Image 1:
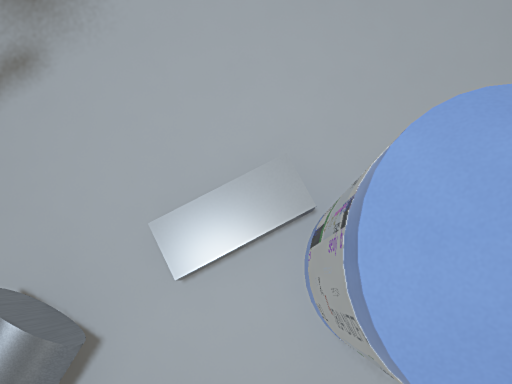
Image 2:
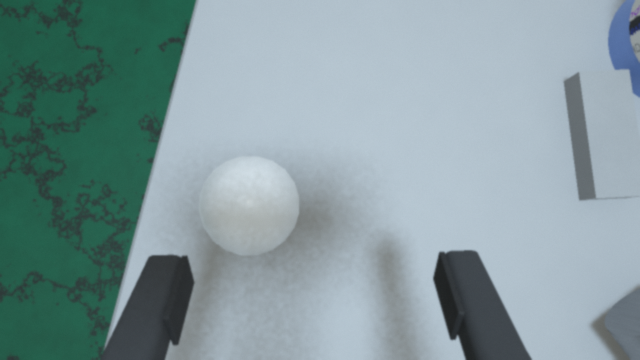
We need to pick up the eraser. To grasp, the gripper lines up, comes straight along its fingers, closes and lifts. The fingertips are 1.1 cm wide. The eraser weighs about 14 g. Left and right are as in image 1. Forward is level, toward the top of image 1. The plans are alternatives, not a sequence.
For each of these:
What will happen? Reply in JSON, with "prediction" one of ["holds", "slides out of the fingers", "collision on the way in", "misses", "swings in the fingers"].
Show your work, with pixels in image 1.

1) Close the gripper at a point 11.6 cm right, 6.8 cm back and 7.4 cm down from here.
Open fingertips: [221, 64] and [293, 209]
Their height above the table: 1.2 cm
Way in: a finger hits the eraser at [277, 226].
Answer: {"prediction": "collision on the way in"}

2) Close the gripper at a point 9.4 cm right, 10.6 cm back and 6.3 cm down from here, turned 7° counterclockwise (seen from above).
Open fingertips: [146, 149] and [242, 307]
Their height above the table: 2.4 cm
Way in: clear.
Between the pads: nothing. They close 1.0 cm short of it.
Answer: {"prediction": "misses"}

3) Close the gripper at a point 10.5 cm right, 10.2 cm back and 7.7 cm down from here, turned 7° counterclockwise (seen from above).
Open fingertips: [184, 152] and [274, 296]
Their height above the table: 1.0 cm
Way in: clear.
The fingers overlap it by 1.0 cm from their tips.
Width at the pads: 2.3 cm
Once gripped, the pads press on it about 5° from head-on.
Weight: about 14 g
Center of mass: [233, 217]
The pads can hold that.
Answer: {"prediction": "holds"}
